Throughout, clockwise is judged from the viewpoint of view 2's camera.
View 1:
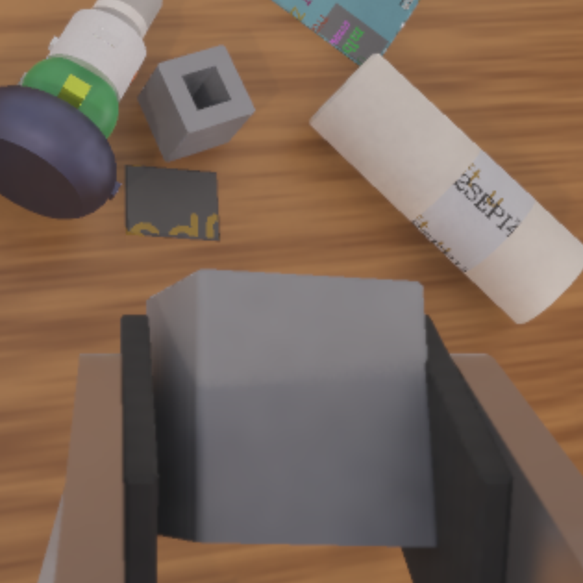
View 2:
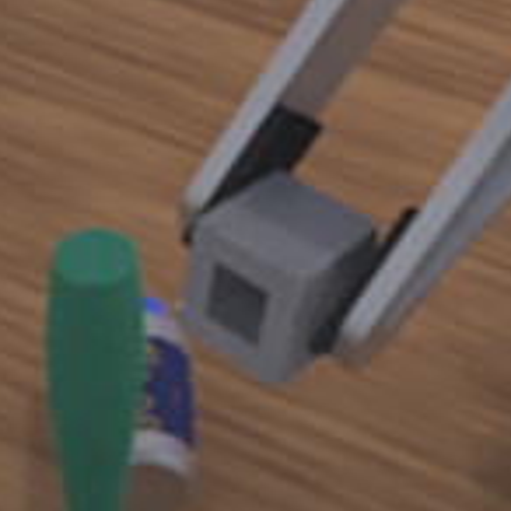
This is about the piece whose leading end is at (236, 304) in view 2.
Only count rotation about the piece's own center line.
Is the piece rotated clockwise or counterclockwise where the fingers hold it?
counterclockwise
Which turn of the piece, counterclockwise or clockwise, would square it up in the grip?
clockwise
